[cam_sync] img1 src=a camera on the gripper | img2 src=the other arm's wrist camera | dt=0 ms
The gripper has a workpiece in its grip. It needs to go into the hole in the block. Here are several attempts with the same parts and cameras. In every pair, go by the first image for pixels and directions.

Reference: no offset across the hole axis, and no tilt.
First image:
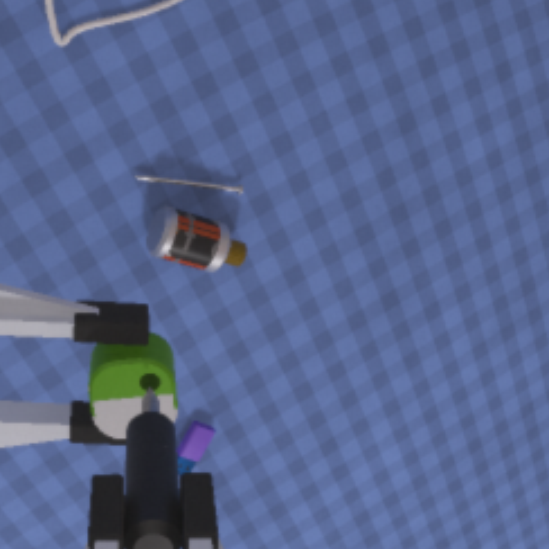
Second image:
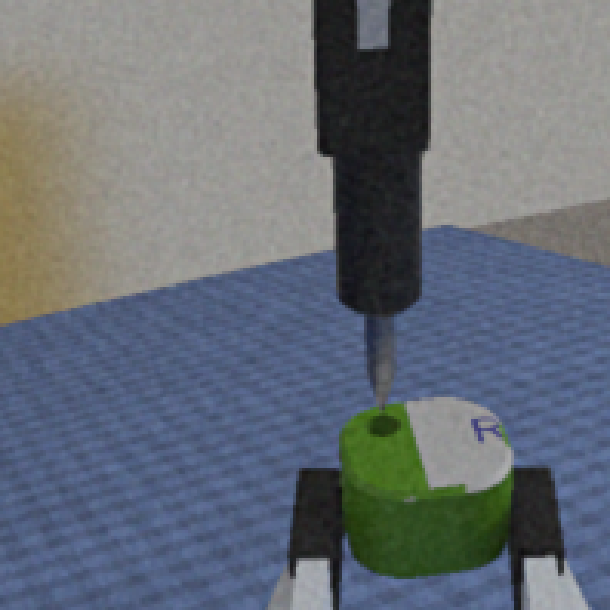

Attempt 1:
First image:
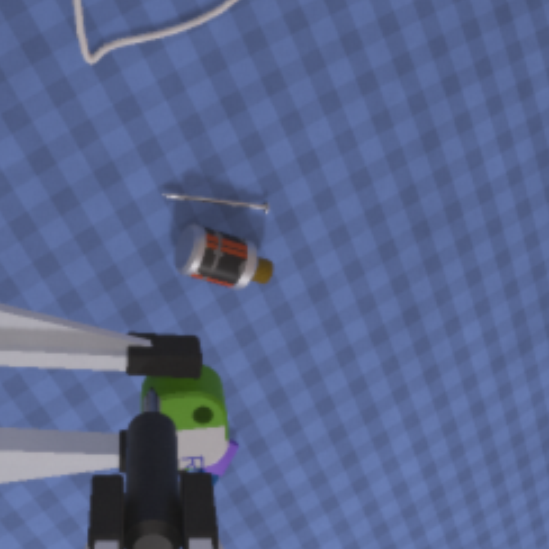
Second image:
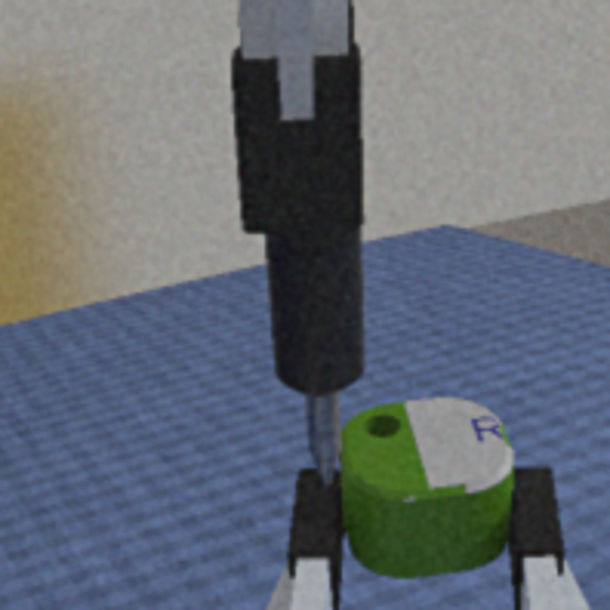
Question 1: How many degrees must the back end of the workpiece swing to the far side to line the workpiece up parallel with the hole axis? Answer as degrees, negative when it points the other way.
-0.1

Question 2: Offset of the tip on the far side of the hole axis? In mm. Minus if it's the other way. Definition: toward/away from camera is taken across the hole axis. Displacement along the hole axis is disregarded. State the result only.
-9.5

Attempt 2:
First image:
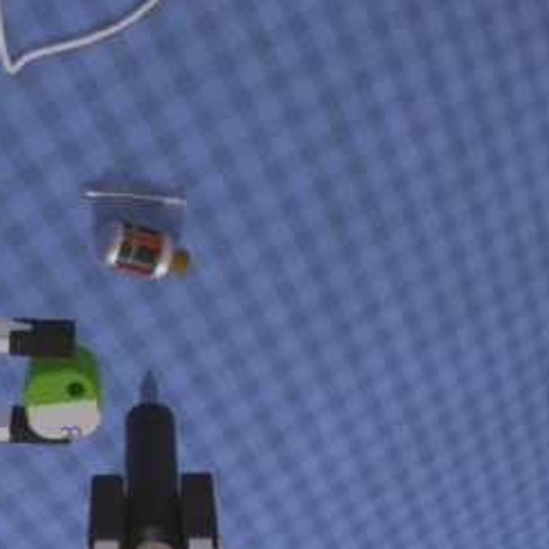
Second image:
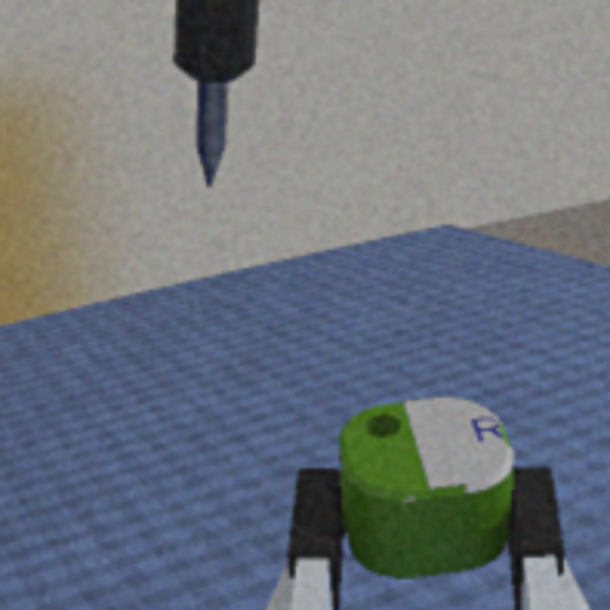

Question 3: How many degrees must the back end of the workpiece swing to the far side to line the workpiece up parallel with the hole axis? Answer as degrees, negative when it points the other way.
-6.3

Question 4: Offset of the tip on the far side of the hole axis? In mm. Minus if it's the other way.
-25.0
